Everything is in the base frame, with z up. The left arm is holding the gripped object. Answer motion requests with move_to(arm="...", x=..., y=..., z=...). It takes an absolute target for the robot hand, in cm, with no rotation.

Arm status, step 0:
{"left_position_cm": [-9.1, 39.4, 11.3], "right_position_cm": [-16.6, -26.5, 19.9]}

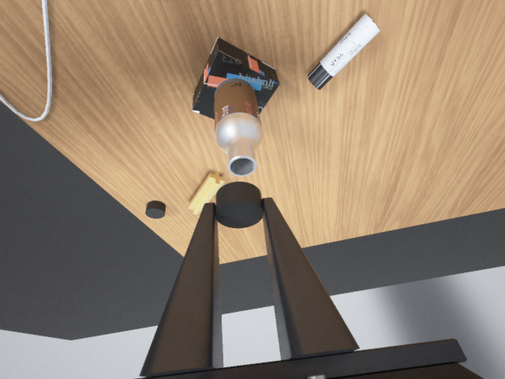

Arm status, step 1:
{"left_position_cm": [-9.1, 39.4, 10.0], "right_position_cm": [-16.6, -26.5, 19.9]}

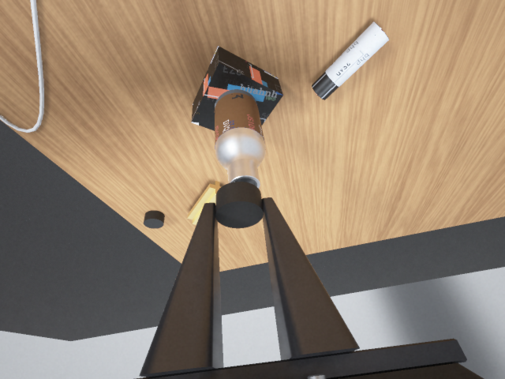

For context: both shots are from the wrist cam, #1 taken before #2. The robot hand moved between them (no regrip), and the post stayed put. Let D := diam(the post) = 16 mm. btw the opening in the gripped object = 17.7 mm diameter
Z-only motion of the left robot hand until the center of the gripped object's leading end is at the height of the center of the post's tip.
move_to(arm="left", x=-9.1, y=39.4, z=9.3)
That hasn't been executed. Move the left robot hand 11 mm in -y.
move_to(arm="left", x=-9.1, y=38.3, z=10.0)
